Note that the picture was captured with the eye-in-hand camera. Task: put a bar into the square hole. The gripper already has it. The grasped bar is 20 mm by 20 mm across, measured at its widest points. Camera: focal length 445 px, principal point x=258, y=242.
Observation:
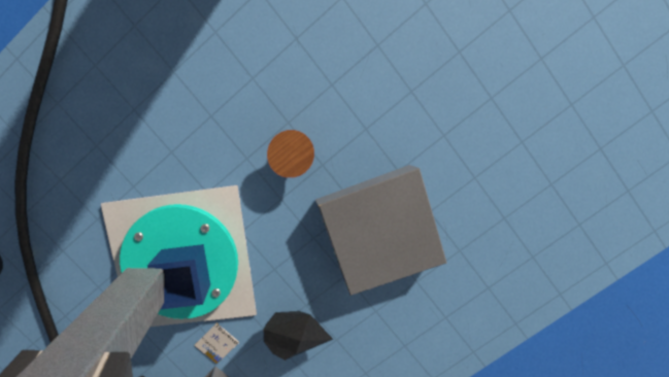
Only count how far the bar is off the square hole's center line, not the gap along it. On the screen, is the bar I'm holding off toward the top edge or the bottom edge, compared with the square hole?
top
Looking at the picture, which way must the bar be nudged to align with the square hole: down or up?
Down
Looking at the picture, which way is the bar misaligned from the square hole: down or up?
Up
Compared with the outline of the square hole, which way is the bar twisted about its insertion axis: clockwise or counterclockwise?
It's twisted clockwise.
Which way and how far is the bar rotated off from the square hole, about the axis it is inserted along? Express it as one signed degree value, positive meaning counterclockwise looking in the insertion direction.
-9°
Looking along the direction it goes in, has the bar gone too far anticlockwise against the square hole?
No
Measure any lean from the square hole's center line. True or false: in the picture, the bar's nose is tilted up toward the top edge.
False
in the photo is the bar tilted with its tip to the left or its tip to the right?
left
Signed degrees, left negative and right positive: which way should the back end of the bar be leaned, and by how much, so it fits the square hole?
-2°
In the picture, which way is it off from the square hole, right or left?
left
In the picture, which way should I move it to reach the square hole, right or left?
right
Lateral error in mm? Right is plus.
-13.1 mm
